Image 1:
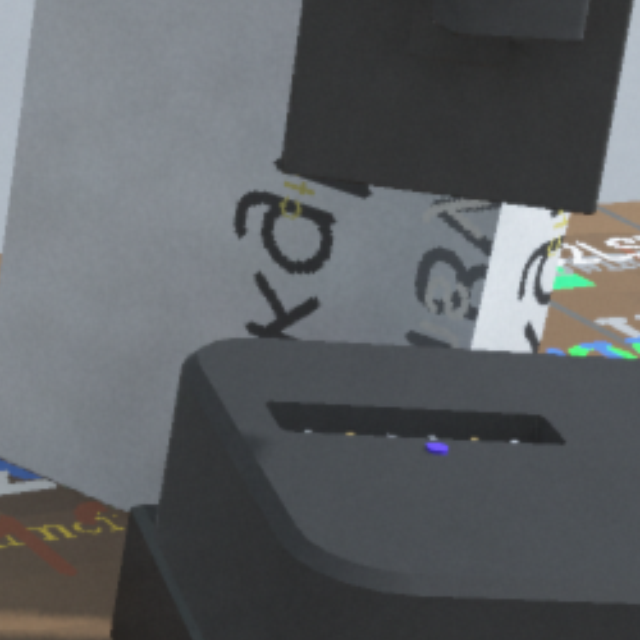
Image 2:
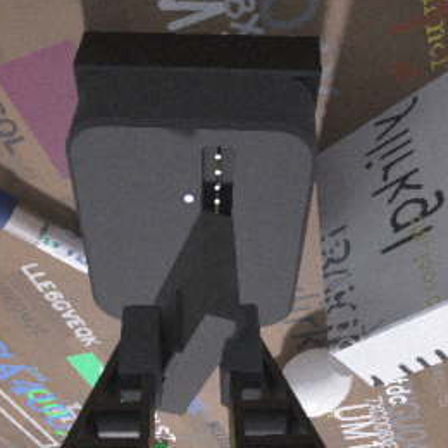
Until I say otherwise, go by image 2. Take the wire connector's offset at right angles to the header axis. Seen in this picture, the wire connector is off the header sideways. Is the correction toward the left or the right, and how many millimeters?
Toward the right, 4 mm

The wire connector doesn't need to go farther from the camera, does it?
Yes, it does.

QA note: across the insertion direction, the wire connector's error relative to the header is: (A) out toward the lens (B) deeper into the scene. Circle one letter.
A

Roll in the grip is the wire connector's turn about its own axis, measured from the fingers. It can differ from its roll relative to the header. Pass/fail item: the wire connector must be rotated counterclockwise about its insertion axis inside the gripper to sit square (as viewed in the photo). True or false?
True

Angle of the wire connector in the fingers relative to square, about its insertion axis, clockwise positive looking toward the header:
+21.7°

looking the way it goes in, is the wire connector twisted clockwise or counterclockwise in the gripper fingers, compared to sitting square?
clockwise

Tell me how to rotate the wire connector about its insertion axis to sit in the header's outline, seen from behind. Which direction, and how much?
Counterclockwise, 21.7 degrees

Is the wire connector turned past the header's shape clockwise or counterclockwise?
clockwise

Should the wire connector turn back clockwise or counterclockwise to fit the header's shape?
counterclockwise

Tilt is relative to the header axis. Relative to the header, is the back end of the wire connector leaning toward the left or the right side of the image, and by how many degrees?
Toward the right side, 4.5 degrees
